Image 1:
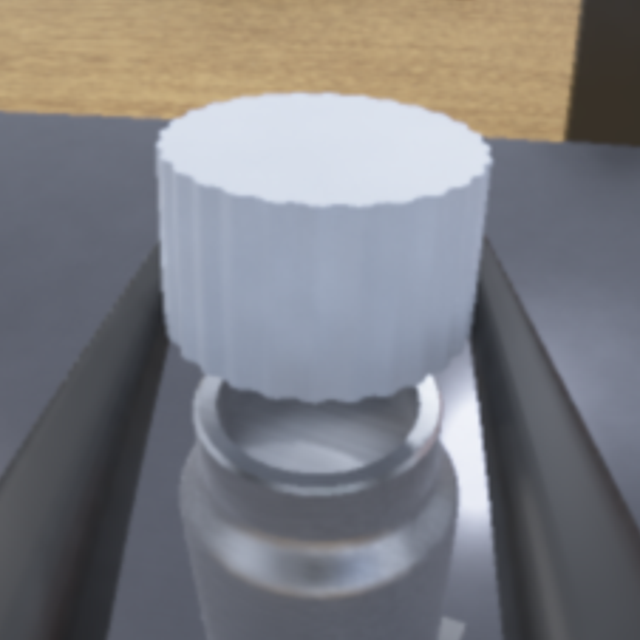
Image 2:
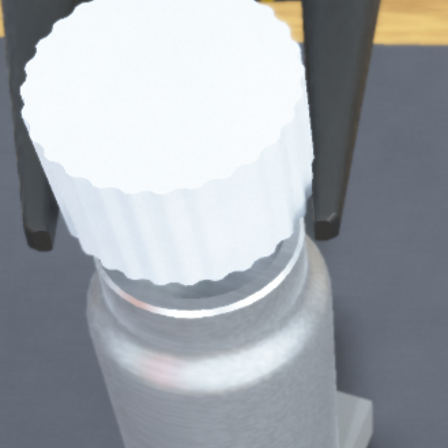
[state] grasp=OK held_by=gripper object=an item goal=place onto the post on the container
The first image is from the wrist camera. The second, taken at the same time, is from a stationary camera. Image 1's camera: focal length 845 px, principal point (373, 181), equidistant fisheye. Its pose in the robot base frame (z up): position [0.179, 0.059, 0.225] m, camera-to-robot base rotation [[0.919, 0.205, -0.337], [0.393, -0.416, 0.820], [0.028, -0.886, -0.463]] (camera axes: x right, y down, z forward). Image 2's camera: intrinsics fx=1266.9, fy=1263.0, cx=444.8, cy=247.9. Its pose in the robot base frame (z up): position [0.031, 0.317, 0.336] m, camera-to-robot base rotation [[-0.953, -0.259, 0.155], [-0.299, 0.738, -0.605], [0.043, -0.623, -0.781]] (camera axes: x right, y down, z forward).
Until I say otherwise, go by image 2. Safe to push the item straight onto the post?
Not yet. Tilt the item's tail end 3 deg to the right and 6 deg further from the camera, pivoting on its lower end. Move the item 1.4 mm further from the camera. Then slide it straight on.
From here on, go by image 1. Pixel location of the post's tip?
(318, 398)
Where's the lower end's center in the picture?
(318, 311)
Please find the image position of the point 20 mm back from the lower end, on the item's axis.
(321, 205)
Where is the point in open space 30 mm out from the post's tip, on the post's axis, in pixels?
(316, 261)
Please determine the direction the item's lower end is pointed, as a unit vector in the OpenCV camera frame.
[-0.06, 0.93, 0.37]
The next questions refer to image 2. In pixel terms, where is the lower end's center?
(188, 177)
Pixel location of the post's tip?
(198, 229)
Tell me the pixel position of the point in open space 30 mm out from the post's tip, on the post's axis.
(182, 135)
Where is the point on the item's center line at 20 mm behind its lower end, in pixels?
(173, 117)
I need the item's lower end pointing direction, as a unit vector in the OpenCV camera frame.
[-0.02, 0.54, 0.84]
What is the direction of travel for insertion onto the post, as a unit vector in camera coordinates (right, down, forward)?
[-0.04, 0.62, 0.78]
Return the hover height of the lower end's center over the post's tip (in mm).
18.8
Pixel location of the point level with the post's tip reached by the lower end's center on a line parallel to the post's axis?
(198, 234)
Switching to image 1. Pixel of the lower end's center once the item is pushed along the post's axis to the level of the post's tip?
(319, 393)
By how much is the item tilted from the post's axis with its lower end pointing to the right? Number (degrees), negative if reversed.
-2
